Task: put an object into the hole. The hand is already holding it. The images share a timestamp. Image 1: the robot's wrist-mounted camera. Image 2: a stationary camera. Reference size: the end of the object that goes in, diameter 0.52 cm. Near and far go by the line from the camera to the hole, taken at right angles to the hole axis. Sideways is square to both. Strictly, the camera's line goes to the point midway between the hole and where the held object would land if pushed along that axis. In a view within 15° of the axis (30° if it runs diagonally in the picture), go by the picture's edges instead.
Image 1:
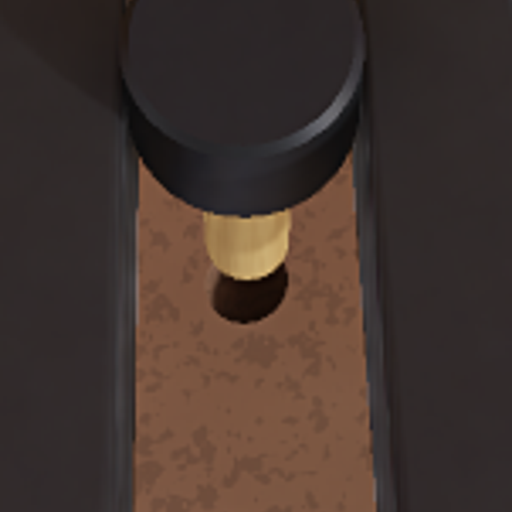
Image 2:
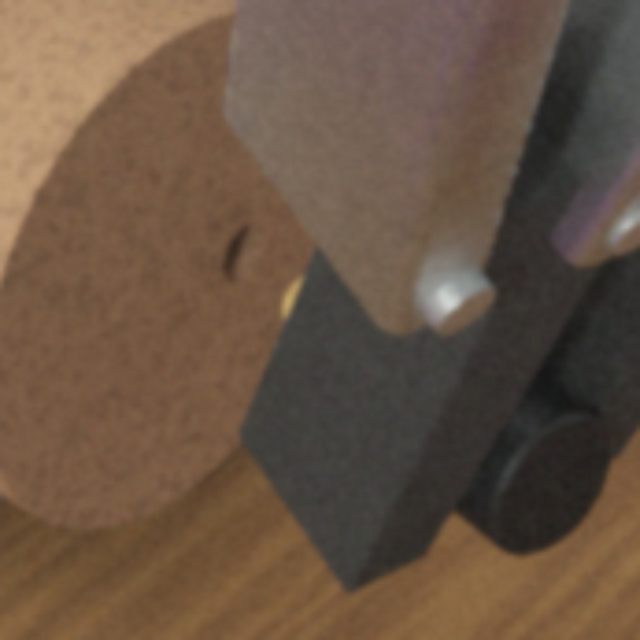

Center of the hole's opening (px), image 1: (246, 282)
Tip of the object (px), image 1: (247, 239)
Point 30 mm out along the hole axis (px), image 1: (130, 117)
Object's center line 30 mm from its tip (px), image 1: (242, 50)
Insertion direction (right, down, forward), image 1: [0.22, 0.41, 0.89]
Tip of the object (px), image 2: (306, 300)
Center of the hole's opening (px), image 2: (243, 253)
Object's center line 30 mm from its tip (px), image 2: (542, 478)
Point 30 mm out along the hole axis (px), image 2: (519, 391)
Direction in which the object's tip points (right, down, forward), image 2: [-0.60, -0.38, 0.70]
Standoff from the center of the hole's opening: 8.8 mm
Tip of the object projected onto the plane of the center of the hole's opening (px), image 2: (228, 260)
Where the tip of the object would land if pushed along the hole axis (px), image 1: (276, 282)

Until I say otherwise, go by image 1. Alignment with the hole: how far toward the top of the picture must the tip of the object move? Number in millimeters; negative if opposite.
0.2
